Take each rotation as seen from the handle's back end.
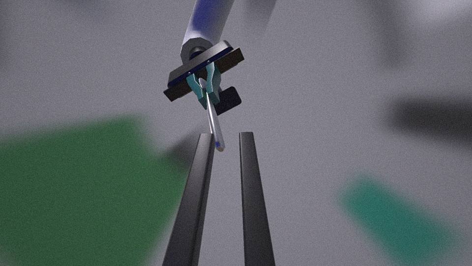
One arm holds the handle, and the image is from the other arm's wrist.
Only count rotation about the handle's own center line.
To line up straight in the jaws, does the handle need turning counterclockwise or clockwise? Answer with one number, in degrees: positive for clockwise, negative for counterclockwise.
-11
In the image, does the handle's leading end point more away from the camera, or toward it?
Toward
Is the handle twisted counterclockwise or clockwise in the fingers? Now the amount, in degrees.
Clockwise, 11°
